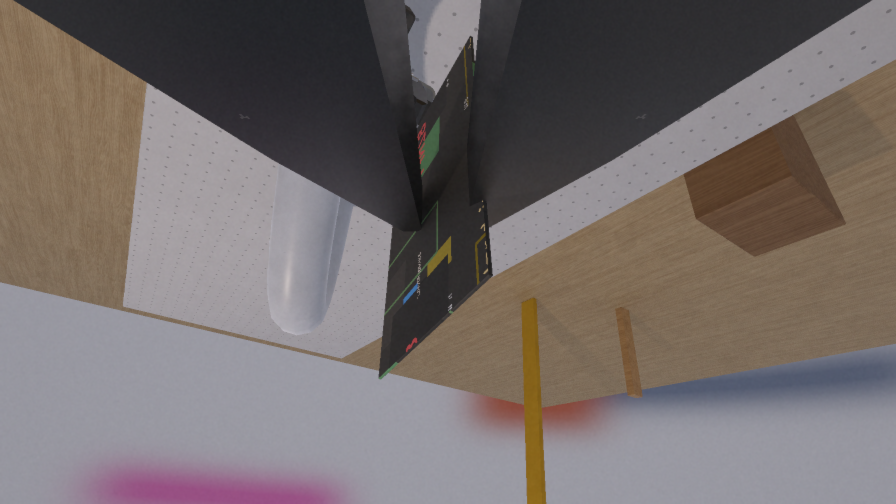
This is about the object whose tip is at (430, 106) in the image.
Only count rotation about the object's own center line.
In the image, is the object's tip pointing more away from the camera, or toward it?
away

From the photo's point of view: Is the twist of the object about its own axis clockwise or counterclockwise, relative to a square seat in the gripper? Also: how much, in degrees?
clockwise, 28°

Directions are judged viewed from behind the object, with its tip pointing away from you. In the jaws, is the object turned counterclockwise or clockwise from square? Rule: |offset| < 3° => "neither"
clockwise

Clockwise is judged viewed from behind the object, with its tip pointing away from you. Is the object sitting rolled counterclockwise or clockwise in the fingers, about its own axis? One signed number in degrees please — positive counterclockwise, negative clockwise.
-28
